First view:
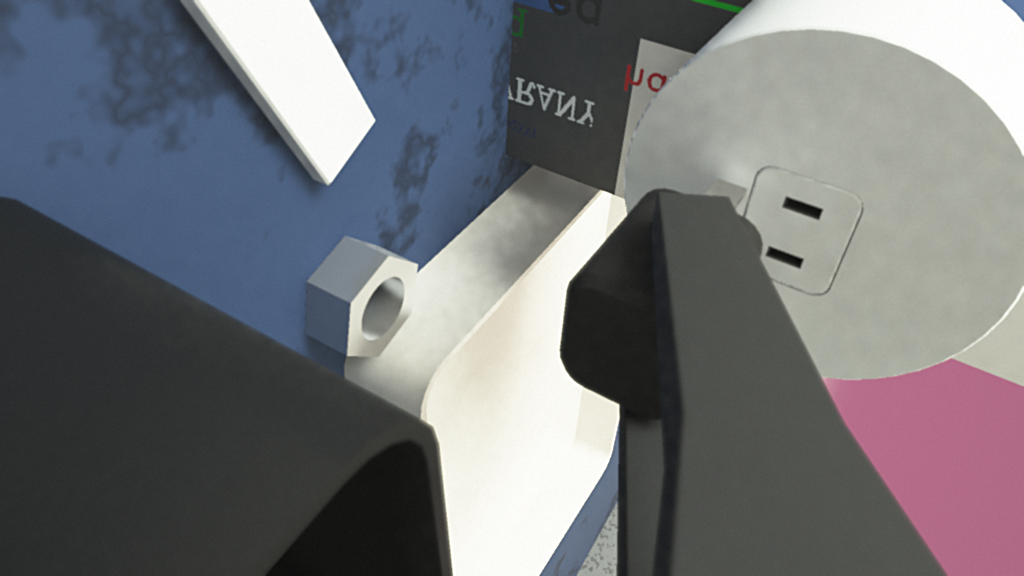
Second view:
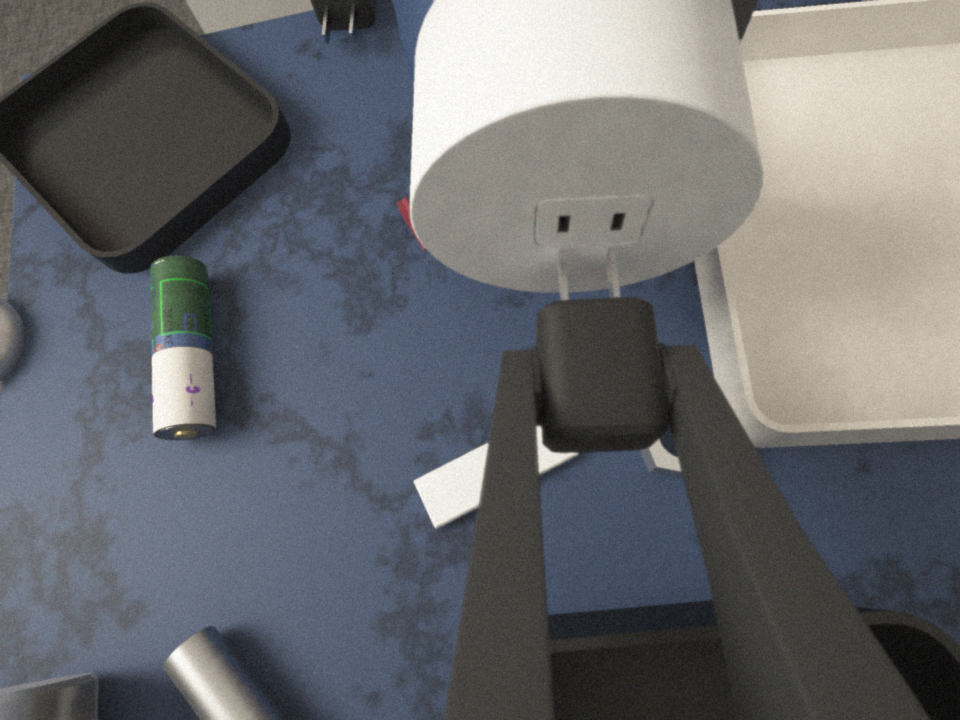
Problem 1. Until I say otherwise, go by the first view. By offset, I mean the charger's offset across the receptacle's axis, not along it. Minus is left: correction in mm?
14.1 mm

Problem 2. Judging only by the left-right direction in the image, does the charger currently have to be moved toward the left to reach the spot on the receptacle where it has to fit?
No
